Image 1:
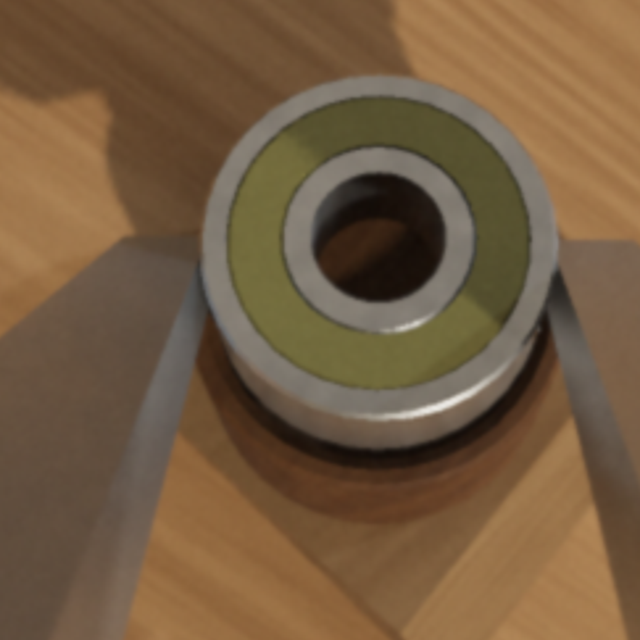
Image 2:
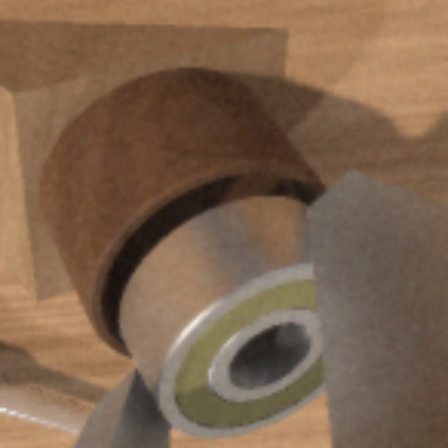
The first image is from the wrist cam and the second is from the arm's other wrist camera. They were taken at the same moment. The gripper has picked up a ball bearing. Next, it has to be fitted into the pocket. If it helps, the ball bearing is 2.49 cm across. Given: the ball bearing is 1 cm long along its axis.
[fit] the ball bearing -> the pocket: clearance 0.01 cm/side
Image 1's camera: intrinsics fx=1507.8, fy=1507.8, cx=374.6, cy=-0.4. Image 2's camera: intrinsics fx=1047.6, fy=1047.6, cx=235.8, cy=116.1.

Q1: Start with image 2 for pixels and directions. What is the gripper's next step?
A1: It's lined up and straight, so slide it straight in.
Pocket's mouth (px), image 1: (378, 289)
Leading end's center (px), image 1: (378, 279)
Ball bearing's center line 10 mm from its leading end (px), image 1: (378, 237)
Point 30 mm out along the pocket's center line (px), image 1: (379, 146)
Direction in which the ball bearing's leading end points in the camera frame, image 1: [0.00, 0.45, 0.89]
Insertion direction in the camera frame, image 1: [0.00, 0.45, 0.89]
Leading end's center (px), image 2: (227, 285)
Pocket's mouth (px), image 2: (217, 269)
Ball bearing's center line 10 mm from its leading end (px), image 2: (269, 354)
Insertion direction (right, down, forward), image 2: [-0.42, -0.58, 0.70]
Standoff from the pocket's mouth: 2.6 mm
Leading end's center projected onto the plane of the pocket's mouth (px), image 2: (217, 269)
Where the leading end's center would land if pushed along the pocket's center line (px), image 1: (378, 289)
